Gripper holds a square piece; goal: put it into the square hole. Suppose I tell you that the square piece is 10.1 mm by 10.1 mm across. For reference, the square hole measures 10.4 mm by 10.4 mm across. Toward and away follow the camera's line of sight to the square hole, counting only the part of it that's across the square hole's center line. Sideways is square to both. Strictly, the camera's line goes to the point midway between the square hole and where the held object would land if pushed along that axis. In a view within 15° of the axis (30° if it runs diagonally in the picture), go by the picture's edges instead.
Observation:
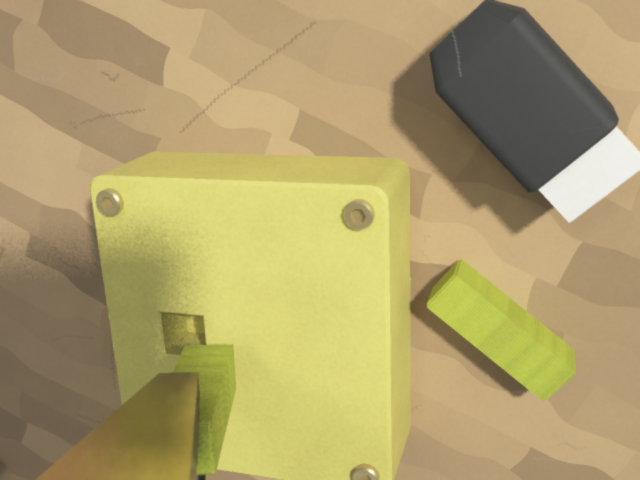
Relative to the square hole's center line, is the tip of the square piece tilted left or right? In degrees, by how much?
9° left
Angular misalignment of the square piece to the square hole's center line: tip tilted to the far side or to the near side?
Far side
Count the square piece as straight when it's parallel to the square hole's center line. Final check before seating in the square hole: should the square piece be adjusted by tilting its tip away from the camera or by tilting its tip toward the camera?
It should be adjusted by tilting its tip 15° toward the camera.
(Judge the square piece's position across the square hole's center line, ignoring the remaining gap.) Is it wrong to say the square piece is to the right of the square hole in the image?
No
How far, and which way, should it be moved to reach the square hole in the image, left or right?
9 mm left
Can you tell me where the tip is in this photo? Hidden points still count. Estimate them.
[211, 366]
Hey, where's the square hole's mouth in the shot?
[183, 335]
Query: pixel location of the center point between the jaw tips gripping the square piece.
[185, 426]
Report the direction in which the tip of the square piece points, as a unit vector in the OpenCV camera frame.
[-0.01, -0.24, 0.97]
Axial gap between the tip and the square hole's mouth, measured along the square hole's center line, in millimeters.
8 mm
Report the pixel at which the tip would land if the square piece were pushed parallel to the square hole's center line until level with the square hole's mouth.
[227, 347]
